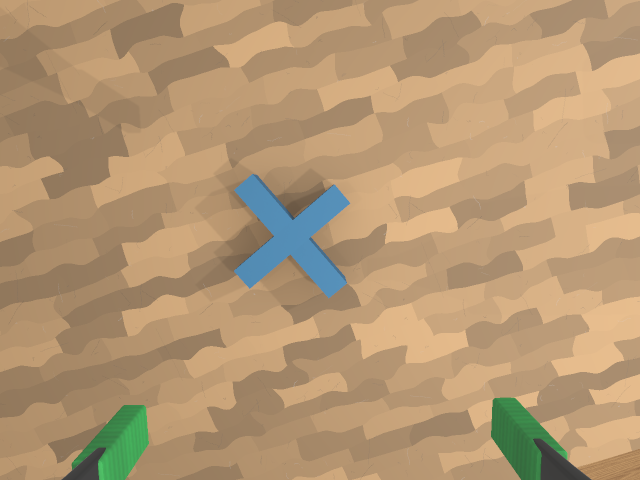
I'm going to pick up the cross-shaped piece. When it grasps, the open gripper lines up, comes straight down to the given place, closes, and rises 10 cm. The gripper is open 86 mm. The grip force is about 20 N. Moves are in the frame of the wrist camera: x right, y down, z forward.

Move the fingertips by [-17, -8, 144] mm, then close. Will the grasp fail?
Yes.

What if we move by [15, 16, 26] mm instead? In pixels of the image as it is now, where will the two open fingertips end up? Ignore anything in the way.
[232, 437] and [502, 431]

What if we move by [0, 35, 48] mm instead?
[204, 457] and [434, 452]

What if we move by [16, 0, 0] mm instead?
[212, 424] and [554, 417]

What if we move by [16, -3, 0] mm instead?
[211, 413] and [554, 407]

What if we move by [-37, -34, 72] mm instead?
[134, 266] and [333, 263]

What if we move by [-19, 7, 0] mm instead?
[73, 451] and [416, 444]

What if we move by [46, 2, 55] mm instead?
[328, 363] and [548, 359]
